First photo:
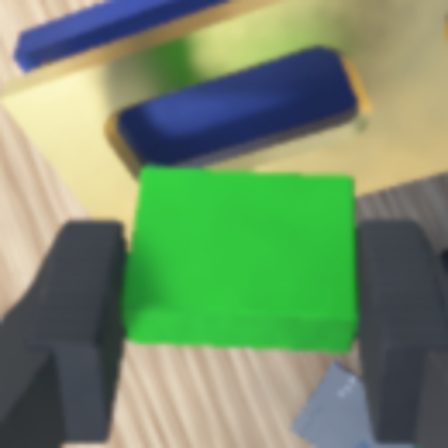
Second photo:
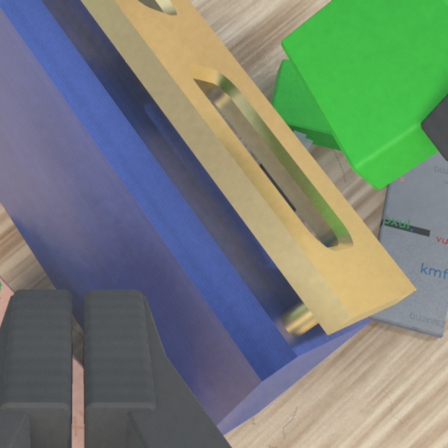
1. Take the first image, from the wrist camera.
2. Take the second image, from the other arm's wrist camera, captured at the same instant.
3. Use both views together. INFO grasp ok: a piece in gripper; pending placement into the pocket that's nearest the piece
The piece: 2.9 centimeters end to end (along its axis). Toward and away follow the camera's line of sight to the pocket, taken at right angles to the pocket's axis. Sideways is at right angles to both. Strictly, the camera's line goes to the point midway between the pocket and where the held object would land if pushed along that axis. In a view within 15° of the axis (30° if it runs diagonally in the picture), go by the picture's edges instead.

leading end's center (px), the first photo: (247, 189)
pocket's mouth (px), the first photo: (236, 124)
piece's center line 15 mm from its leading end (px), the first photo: (243, 260)
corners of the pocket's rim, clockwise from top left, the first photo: (105, 122), (334, 48), (367, 126), (152, 190)
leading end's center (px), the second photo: (325, 114)
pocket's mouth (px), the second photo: (270, 154)
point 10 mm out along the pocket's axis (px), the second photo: (310, 120)
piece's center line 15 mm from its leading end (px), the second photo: (393, 65)
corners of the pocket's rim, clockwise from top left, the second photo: (188, 68), (227, 78), (351, 238), (322, 243)
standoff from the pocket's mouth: 12.1 mm
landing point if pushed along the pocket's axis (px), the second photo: (279, 154)
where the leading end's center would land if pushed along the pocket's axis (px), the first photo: (247, 143)
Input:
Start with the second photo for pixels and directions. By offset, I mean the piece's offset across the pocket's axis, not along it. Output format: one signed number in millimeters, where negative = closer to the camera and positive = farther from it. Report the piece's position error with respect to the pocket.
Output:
4.8
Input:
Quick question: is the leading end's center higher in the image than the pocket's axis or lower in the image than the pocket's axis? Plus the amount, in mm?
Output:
1.2 mm lower
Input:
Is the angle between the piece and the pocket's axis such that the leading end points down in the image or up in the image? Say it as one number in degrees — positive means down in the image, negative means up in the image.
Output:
-5
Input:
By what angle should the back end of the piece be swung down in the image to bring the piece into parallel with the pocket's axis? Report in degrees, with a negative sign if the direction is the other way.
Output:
-5
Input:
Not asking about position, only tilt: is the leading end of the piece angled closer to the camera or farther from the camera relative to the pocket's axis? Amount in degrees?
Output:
3° closer
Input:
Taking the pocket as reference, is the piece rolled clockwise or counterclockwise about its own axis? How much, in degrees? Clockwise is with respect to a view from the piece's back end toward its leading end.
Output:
23° clockwise
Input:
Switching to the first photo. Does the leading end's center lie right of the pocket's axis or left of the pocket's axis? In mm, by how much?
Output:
2.1 mm right
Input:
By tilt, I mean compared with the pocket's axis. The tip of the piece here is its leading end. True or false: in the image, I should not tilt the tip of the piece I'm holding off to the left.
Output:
False
